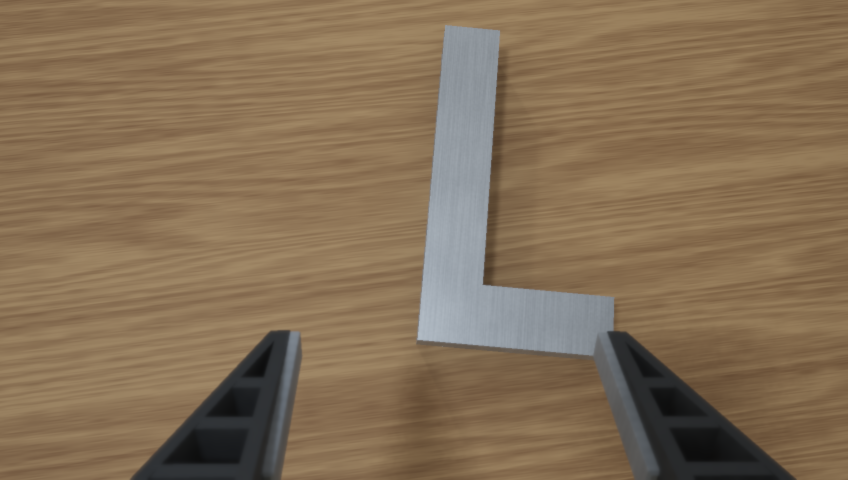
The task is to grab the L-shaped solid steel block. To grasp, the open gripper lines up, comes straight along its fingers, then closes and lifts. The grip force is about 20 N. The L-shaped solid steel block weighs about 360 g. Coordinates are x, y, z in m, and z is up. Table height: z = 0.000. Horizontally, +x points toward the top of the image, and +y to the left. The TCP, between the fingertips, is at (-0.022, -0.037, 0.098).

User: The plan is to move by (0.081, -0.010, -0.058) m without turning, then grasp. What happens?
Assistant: The fingers miss it, and close on air.

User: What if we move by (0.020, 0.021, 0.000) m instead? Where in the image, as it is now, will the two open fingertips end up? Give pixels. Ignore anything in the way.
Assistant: (198, 240) and (485, 242)

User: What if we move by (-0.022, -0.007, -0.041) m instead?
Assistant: (350, 449) and (583, 449)

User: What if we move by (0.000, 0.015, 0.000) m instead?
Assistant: (221, 342) and (516, 343)

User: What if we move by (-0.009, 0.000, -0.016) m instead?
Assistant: (309, 390) and (576, 390)
